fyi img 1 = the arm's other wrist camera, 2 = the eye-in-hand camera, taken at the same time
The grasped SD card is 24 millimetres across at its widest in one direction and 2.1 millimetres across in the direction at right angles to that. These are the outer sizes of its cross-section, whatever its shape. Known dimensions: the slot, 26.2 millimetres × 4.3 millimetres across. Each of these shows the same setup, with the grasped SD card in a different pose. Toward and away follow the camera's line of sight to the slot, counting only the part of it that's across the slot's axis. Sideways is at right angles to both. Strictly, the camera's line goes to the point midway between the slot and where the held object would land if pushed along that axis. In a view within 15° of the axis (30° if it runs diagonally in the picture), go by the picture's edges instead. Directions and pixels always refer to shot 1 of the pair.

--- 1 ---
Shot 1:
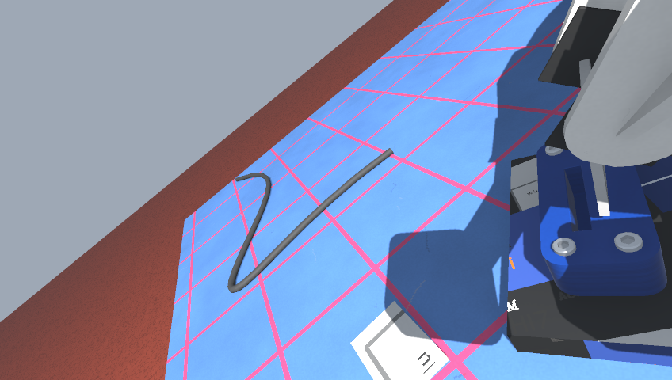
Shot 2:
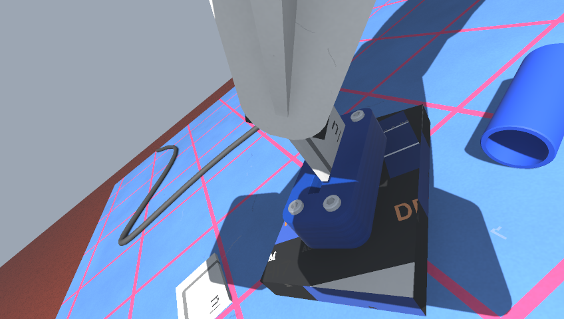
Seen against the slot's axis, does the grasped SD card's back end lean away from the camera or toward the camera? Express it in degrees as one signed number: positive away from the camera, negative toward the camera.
-6.5
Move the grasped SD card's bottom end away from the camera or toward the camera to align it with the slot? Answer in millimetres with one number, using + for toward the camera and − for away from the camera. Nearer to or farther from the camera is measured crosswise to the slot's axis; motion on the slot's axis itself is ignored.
0
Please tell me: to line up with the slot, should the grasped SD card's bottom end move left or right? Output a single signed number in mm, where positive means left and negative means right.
7
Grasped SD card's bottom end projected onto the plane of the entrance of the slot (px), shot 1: (604, 190)
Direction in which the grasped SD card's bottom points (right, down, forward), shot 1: [0.55, 0.63, 0.55]

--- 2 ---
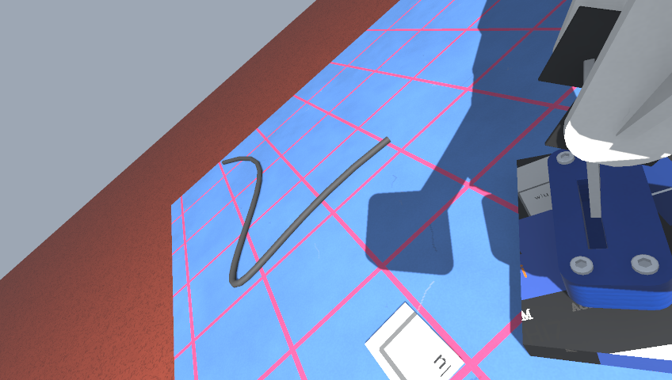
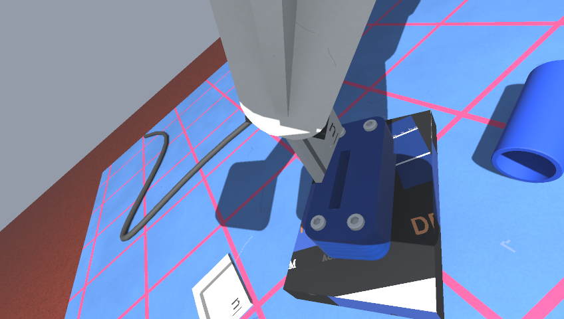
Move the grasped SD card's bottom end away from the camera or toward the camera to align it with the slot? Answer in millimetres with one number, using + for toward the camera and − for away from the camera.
0
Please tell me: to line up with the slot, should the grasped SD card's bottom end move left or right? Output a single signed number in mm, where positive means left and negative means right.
2
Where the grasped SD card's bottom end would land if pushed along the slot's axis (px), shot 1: (600, 210)
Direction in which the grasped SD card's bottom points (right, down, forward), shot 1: [0.49, 0.65, 0.57]

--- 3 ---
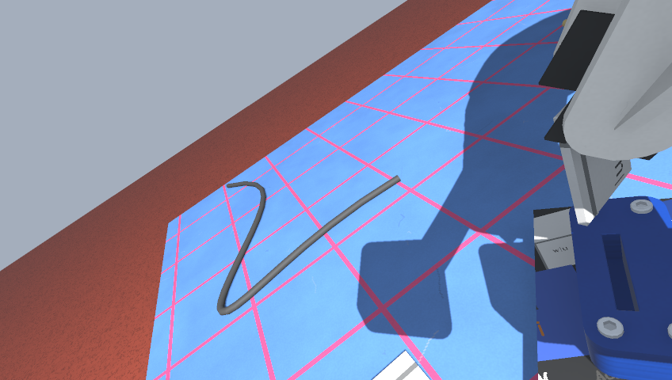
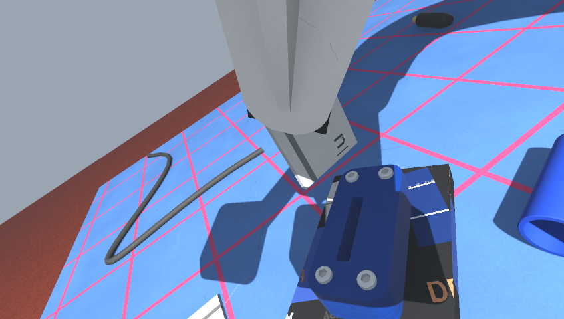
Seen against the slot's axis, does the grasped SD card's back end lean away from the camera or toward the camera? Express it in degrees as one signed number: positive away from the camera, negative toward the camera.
3.0
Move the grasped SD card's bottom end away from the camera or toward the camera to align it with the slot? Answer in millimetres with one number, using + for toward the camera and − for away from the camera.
7
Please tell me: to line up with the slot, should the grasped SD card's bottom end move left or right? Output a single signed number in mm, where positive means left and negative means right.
-1
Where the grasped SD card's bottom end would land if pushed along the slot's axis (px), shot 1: (612, 249)
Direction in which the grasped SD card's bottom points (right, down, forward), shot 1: [0.48, 0.78, 0.41]
